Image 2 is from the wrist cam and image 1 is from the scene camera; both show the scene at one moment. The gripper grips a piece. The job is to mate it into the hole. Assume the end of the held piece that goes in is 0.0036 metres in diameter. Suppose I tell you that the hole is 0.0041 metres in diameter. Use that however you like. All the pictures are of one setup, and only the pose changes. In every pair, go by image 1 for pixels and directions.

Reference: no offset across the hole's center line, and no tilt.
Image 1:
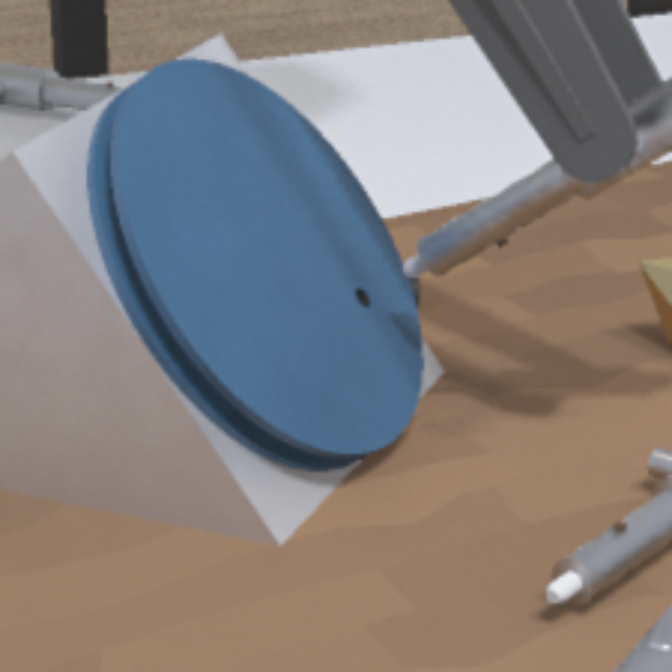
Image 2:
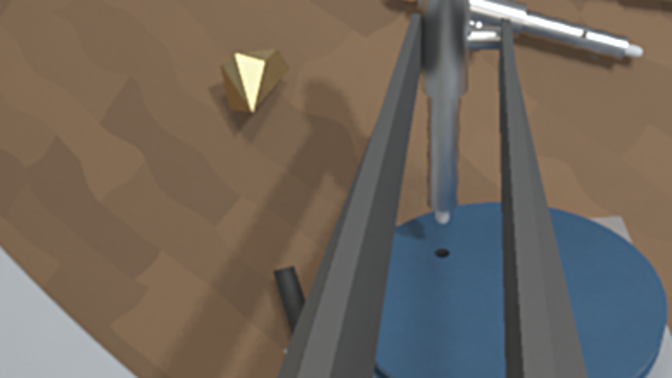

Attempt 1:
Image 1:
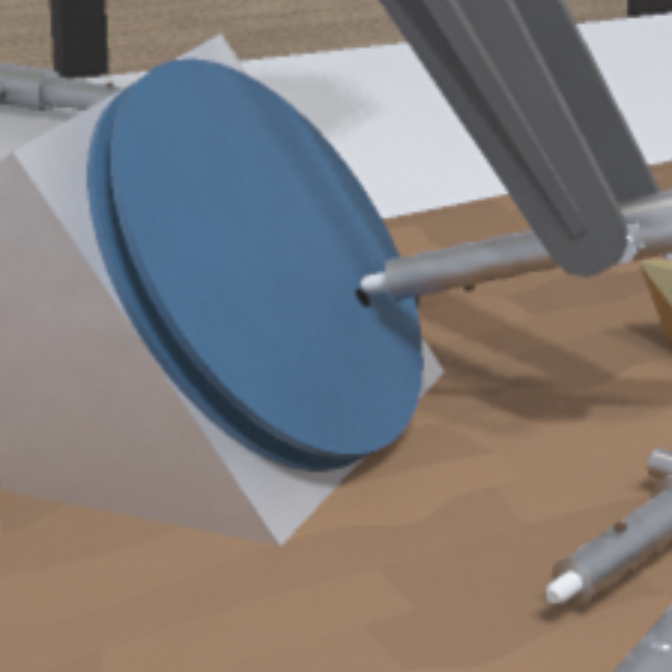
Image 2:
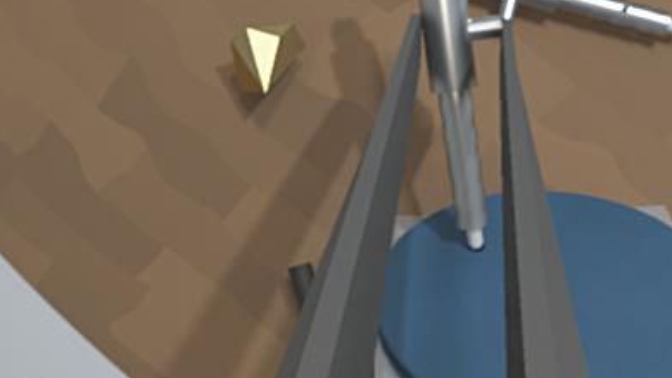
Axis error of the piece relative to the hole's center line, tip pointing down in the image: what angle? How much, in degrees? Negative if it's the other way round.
-17.8
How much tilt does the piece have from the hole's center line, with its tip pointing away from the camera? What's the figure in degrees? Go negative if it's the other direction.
-9.9
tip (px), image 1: (364,286)

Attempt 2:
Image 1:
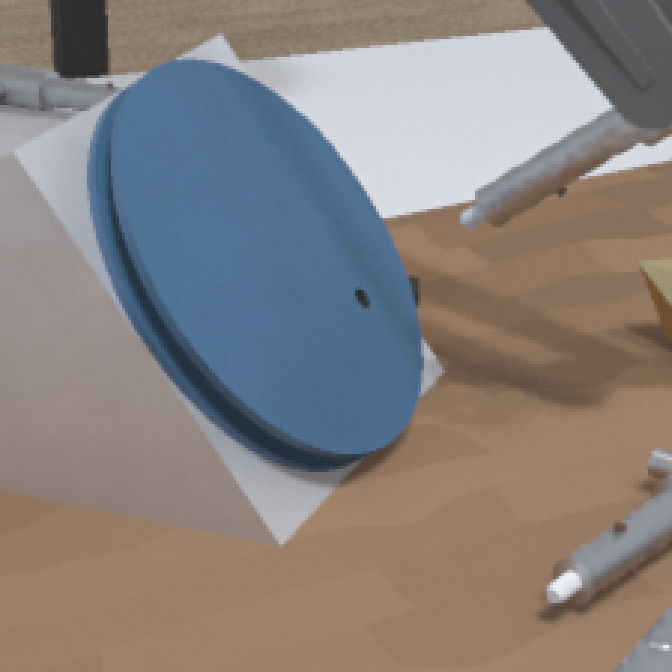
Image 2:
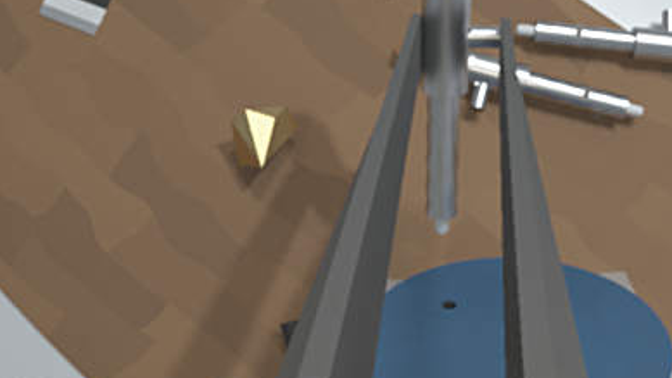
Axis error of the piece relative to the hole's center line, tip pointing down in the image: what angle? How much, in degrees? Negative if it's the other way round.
0.0
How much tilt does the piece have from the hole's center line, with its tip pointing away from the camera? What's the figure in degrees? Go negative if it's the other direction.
0.0
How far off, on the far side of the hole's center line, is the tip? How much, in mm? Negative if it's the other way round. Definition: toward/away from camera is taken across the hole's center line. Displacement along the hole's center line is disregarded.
+2.3
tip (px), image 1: (463,222)

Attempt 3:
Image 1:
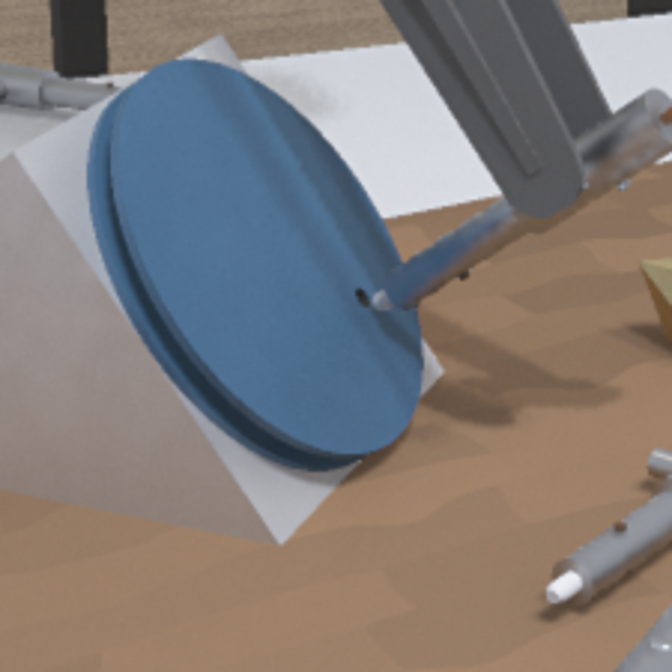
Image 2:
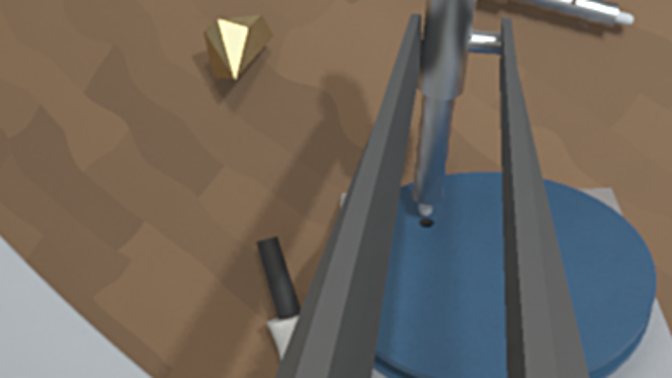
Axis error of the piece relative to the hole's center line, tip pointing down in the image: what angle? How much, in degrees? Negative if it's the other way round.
+2.1
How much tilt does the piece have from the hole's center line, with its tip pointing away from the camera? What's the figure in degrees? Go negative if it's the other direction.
+5.5
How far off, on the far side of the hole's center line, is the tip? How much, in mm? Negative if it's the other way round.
+0.6
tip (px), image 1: (376,305)

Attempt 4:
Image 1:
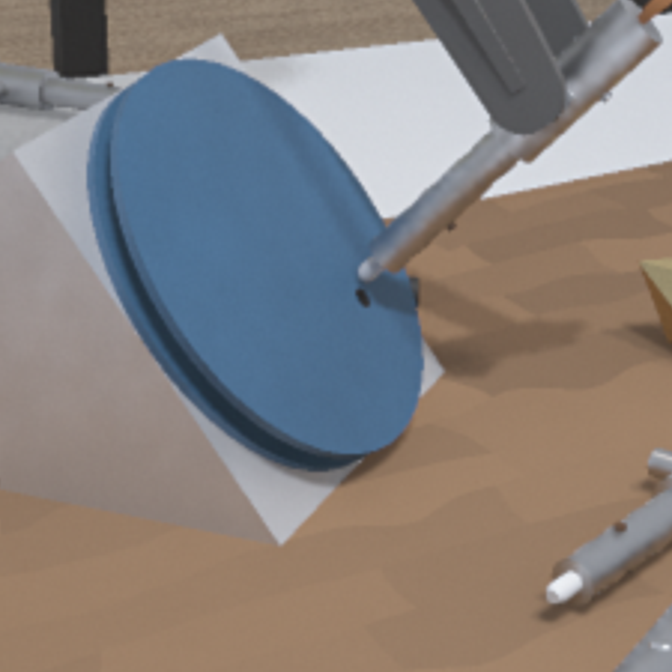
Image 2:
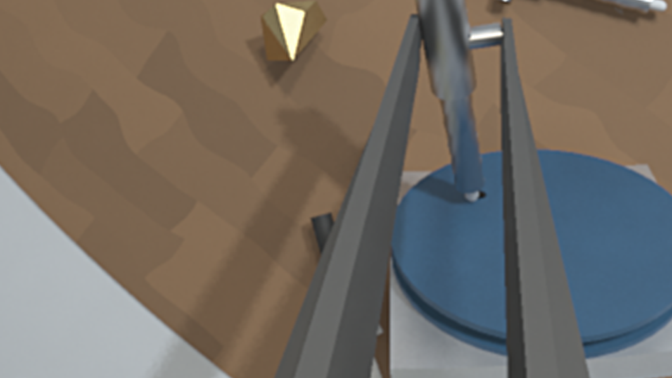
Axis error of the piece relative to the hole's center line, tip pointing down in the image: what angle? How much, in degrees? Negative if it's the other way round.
+10.9
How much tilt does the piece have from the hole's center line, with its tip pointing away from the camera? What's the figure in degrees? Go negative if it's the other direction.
-8.2
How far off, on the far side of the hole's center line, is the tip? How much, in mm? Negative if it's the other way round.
+1.8
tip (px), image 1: (362,277)
